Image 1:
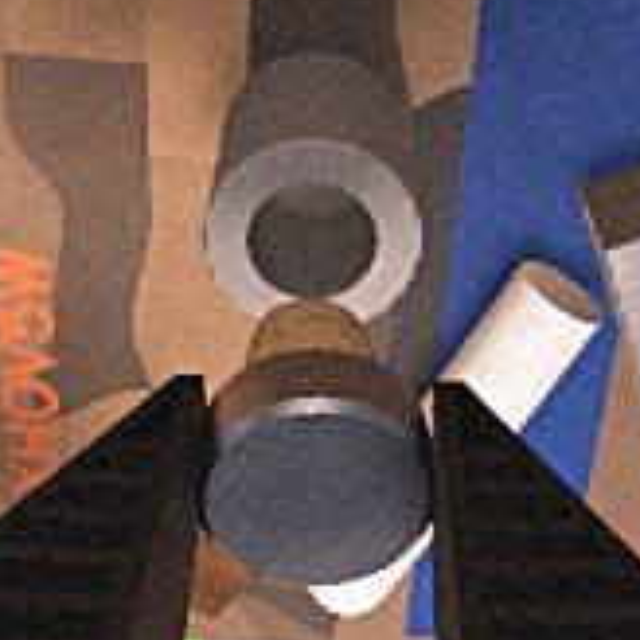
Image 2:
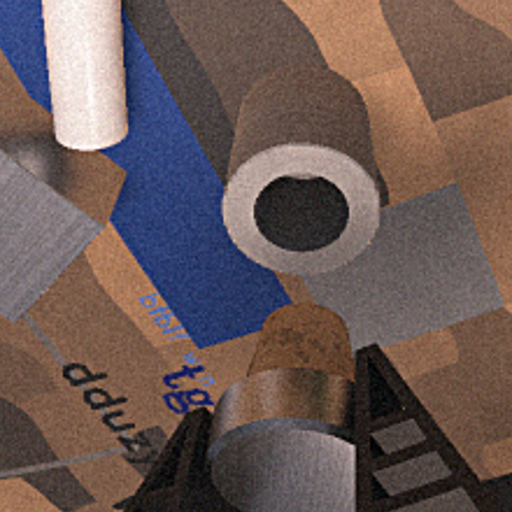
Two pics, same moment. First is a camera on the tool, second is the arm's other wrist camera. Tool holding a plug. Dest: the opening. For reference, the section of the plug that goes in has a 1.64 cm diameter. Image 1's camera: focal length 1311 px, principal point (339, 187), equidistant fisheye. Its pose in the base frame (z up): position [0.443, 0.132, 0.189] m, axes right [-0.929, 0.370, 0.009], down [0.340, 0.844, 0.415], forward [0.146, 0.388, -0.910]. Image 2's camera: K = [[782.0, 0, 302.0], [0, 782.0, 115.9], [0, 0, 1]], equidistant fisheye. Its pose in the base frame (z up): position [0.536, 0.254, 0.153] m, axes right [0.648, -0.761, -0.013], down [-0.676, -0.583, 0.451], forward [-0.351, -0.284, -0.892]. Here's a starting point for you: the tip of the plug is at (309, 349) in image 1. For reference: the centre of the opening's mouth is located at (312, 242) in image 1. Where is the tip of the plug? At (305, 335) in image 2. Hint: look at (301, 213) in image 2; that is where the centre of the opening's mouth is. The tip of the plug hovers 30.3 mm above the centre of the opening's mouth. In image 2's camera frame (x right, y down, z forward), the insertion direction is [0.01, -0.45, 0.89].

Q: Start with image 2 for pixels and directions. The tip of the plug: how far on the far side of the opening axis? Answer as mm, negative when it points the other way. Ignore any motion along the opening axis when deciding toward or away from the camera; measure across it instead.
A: 2
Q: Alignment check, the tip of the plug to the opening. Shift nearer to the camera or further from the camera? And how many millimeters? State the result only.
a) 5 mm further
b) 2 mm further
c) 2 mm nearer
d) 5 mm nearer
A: c
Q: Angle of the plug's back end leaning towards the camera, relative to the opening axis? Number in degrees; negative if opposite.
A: -0.6
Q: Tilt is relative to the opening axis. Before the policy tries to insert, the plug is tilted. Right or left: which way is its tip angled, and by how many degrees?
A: Right, 2.2 degrees
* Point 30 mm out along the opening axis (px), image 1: (309, 363)
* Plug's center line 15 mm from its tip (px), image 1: (313, 427)
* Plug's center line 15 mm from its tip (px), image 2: (299, 409)
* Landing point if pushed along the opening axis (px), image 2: (306, 222)
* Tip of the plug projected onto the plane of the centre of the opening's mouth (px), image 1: (311, 227)
